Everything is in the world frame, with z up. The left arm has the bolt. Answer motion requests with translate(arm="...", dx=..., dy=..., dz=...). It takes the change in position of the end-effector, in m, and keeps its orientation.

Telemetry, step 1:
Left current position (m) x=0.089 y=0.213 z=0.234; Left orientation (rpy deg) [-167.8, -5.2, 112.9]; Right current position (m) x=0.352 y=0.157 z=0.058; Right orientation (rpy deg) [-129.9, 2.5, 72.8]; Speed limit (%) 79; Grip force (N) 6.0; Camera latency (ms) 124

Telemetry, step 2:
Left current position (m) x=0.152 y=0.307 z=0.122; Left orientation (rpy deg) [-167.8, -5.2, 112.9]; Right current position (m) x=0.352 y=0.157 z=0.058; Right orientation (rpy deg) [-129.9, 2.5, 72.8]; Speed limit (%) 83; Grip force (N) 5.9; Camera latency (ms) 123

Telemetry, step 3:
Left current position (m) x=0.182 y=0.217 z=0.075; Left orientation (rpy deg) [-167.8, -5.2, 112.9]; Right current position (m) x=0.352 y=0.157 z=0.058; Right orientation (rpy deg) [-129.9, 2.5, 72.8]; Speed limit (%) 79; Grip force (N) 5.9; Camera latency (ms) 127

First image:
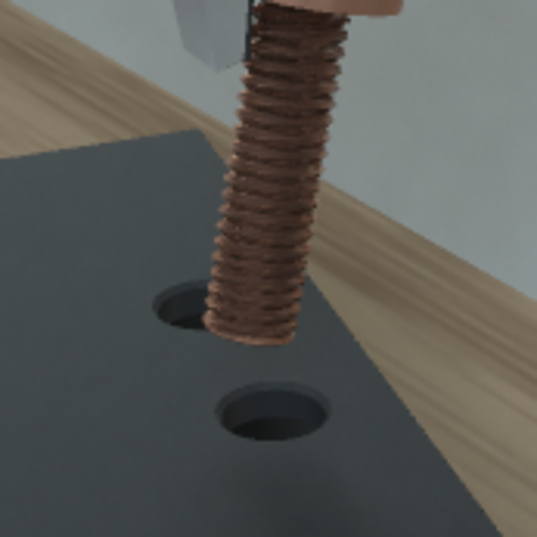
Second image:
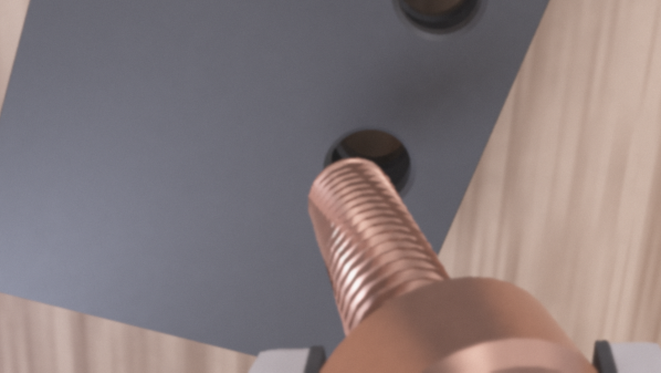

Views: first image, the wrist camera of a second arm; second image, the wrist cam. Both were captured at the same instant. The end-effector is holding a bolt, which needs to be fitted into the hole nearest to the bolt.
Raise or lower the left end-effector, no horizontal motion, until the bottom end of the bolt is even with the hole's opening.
translate(arm="left", dx=0.000, dy=0.000, dz=-0.012)
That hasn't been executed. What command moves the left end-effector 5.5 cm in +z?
translate(arm="left", dx=0.000, dy=0.000, dz=0.055)
